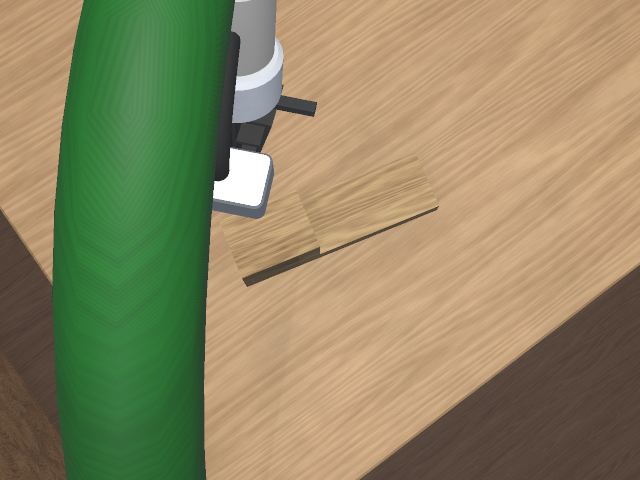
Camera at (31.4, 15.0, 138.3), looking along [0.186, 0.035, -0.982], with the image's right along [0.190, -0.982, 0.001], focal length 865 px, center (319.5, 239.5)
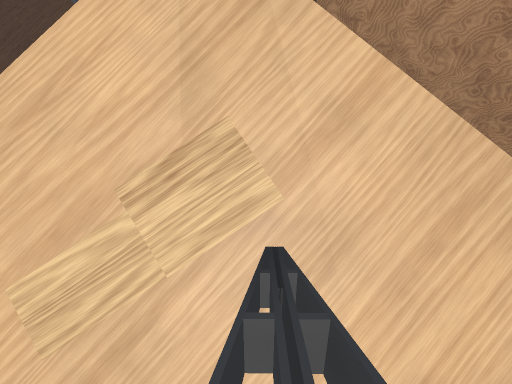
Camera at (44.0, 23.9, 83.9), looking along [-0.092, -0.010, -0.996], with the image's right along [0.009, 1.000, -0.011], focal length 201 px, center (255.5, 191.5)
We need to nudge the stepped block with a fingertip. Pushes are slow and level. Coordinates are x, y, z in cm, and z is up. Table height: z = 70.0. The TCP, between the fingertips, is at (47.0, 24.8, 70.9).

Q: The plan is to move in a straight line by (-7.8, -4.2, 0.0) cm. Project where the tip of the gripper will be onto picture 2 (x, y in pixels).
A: (209, 139)

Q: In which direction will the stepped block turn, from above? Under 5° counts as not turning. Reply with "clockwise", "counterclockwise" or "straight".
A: counterclockwise
